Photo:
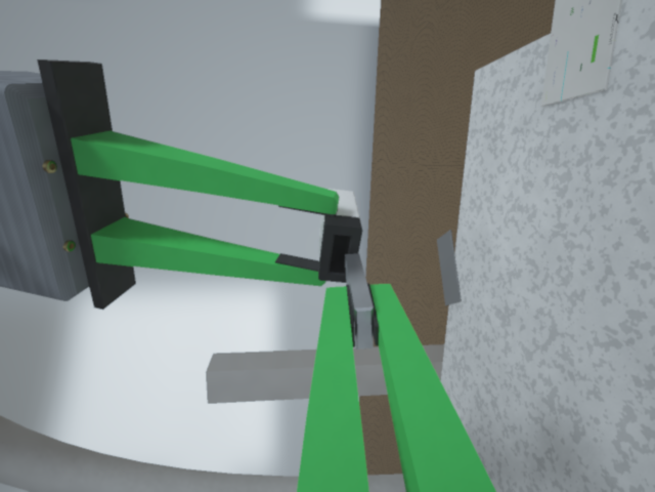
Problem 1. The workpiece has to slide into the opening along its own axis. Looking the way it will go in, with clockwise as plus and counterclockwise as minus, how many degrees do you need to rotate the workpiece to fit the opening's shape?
+10.5°

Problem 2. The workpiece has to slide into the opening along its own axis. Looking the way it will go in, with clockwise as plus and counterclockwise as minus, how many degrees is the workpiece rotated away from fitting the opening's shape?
-10.5°

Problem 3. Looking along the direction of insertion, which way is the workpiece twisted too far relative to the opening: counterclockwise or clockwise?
counterclockwise

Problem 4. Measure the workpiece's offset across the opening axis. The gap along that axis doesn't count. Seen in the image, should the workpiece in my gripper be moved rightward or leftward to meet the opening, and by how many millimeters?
Leftward, 4.3 mm

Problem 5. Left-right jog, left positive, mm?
4.3 mm

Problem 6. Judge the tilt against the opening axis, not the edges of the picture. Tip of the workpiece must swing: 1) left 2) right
2

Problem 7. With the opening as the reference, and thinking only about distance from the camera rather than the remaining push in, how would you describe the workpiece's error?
Further from the camera than the target
